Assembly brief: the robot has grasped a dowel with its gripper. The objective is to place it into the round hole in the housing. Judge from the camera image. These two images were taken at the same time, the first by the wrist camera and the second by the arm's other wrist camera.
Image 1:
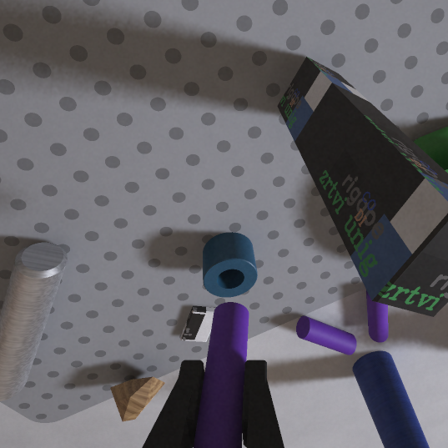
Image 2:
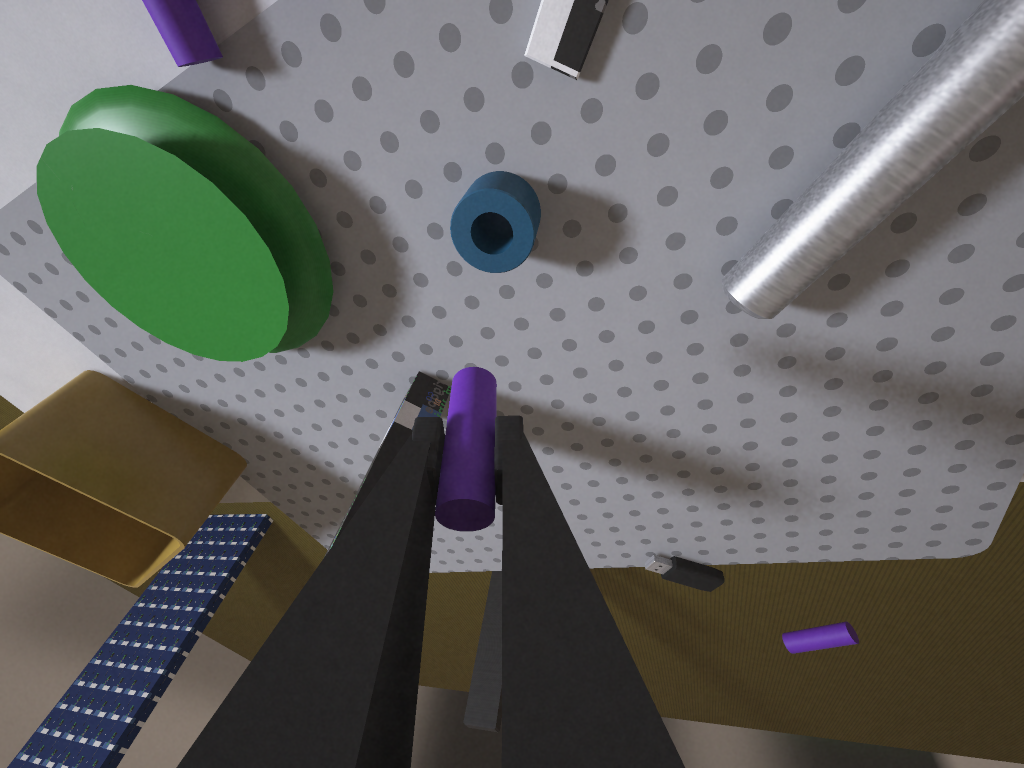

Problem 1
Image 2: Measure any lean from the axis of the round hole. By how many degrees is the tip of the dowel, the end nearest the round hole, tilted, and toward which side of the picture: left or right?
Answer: 9° to the left
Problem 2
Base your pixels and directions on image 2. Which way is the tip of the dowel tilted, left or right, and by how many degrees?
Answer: Left, 9 degrees
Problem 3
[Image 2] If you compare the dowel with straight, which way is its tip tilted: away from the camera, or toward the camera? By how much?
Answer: Away from the camera, 4 degrees
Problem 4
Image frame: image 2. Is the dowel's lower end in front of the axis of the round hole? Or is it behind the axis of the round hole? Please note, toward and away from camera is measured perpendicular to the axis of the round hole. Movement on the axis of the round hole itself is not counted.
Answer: Behind
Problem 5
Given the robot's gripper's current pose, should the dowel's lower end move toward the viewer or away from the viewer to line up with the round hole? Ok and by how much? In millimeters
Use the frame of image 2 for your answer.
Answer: Toward, 25.2 mm
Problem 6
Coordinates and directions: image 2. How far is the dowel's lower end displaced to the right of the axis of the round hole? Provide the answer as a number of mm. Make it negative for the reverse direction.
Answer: 11.1
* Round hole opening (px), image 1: (230, 279)
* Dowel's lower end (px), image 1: (231, 313)
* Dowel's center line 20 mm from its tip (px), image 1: (225, 374)
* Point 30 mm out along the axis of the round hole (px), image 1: (236, 339)
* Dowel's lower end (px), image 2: (474, 383)
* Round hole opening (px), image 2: (491, 234)
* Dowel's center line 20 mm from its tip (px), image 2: (470, 437)
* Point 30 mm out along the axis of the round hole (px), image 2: (469, 280)
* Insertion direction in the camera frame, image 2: [0.17, -0.65, 0.74]
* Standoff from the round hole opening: 38.2 mm
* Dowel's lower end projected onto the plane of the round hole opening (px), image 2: (498, 311)
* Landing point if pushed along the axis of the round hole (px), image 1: (224, 236)
